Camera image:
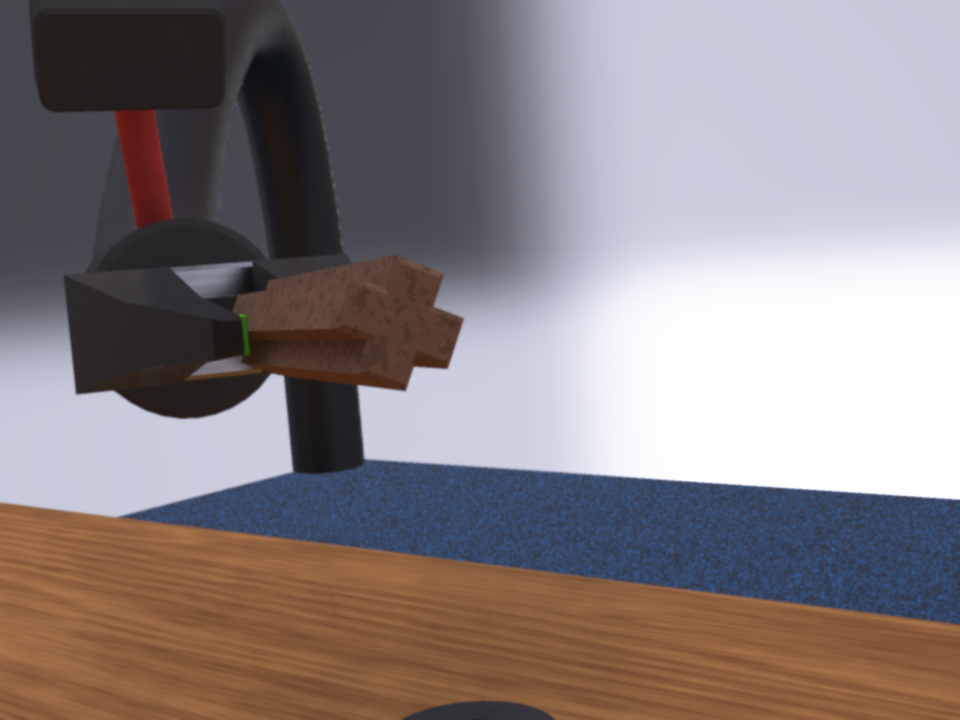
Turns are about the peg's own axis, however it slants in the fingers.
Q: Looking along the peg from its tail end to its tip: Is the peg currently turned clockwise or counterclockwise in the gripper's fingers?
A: Counterclockwise
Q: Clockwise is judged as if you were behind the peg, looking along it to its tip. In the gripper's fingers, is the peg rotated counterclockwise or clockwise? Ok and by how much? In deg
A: Counterclockwise, 24.4°
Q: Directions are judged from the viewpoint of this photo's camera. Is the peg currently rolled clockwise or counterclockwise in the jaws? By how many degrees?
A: Clockwise, 24.4°
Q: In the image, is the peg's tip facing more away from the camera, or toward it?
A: Toward
